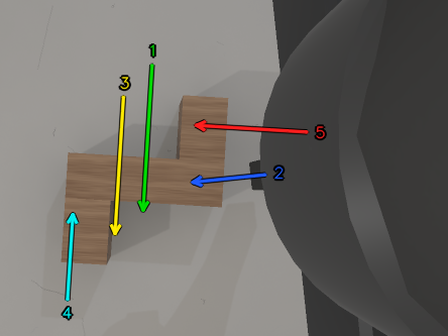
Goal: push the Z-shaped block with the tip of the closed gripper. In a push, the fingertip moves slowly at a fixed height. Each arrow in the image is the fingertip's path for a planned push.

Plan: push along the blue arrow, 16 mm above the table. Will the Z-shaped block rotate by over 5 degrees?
No
